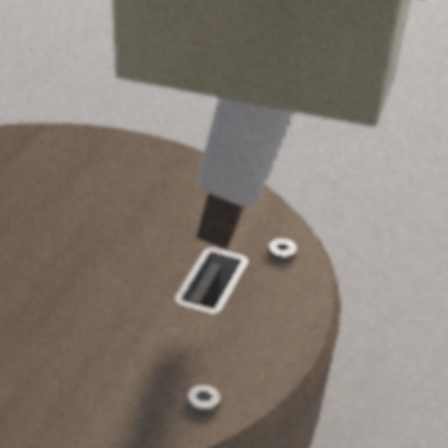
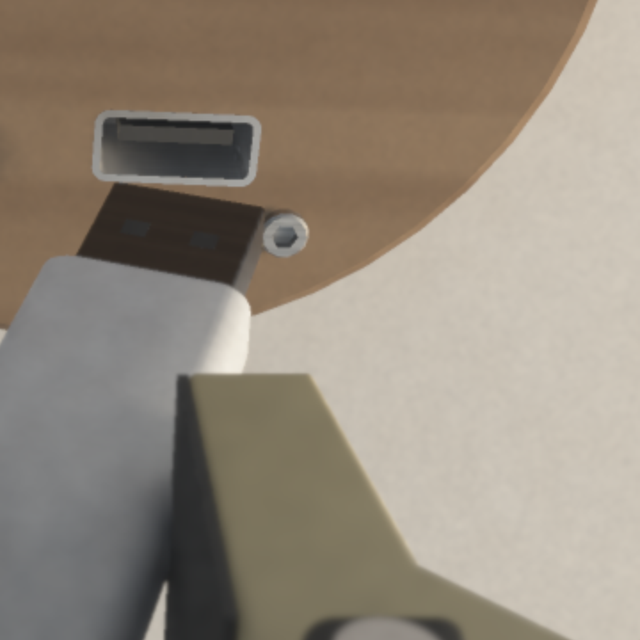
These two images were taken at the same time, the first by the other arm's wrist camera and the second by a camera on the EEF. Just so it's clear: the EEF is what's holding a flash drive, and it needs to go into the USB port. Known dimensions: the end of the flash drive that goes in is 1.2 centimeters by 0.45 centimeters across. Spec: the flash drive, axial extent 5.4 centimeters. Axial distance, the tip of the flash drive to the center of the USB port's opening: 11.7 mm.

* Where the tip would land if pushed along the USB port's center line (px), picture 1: (218, 281)

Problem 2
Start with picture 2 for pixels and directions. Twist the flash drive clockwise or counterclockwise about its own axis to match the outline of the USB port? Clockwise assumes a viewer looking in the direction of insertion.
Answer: Clockwise

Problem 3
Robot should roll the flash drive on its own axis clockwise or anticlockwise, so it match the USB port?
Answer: clockwise
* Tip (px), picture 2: (188, 215)

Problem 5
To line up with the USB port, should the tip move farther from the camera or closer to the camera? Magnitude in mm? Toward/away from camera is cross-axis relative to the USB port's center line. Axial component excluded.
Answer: 0.9 mm closer

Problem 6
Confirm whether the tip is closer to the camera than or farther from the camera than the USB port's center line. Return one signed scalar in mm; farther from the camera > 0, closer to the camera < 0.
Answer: +0.9
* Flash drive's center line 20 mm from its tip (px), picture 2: (113, 379)
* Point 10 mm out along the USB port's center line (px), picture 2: (188, 196)

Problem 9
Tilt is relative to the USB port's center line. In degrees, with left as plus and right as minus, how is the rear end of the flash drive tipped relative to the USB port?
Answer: +22°

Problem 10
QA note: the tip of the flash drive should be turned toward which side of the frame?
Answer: Left
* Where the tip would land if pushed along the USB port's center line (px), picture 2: (174, 158)

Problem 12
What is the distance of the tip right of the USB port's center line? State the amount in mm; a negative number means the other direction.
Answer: -0.4
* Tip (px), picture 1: (226, 209)
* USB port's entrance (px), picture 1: (212, 279)
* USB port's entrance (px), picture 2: (176, 148)

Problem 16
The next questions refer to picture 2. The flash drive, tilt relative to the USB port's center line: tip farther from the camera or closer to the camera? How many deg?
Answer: 6 degrees closer

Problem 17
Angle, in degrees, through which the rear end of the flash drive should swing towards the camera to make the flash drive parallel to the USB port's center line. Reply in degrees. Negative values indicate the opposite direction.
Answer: +6
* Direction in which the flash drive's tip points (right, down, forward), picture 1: [-0.12, 0.34, 0.93]
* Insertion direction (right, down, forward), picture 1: [-0.05, 0.68, 0.73]
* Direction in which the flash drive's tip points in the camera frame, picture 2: [0.34, -0.57, 0.75]
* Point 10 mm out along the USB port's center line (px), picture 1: (218, 218)
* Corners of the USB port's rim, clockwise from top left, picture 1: (209, 250), (243, 259), (214, 310), (178, 300)

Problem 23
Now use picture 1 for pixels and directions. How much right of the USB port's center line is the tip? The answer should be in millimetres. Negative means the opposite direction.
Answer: +0.9

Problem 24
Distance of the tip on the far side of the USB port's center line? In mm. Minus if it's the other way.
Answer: -0.3

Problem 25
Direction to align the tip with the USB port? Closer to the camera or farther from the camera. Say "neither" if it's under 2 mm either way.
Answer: neither
